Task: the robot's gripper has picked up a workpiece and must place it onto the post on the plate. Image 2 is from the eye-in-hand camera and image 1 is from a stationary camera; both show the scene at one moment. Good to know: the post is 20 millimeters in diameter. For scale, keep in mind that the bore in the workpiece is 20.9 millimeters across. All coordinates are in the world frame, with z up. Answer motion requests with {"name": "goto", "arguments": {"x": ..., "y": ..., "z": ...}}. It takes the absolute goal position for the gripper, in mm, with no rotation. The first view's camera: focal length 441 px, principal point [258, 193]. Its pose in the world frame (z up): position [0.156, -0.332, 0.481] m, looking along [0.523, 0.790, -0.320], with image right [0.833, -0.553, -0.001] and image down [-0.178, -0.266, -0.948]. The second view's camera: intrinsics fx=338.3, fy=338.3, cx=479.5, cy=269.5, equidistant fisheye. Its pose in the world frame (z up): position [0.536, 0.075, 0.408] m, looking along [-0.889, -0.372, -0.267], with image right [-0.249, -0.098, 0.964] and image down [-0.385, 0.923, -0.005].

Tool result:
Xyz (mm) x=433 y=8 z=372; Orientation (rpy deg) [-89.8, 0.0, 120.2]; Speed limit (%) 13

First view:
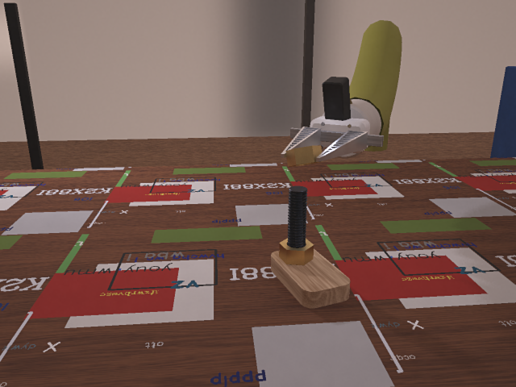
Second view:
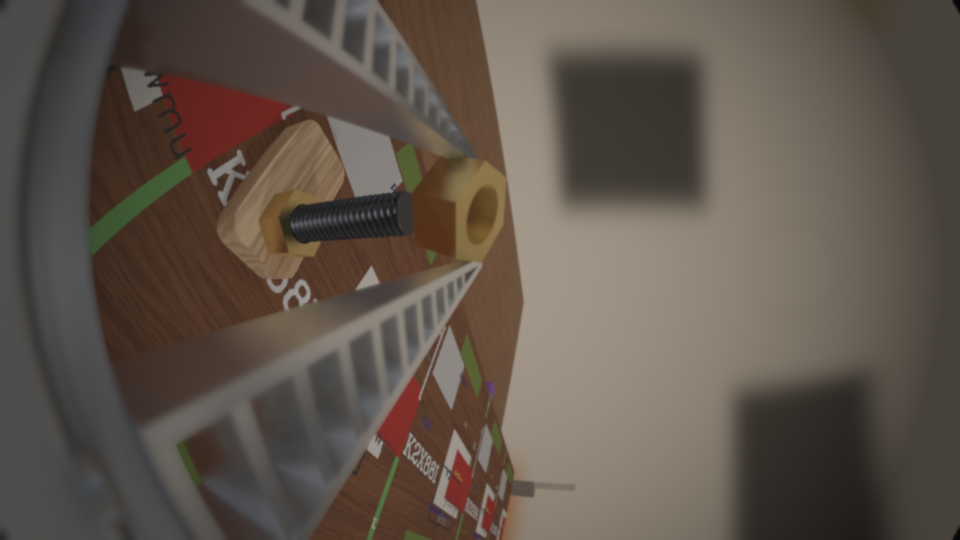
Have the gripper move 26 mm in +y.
{"name": "goto", "arguments": {"x": 433, "y": 34, "z": 372}}
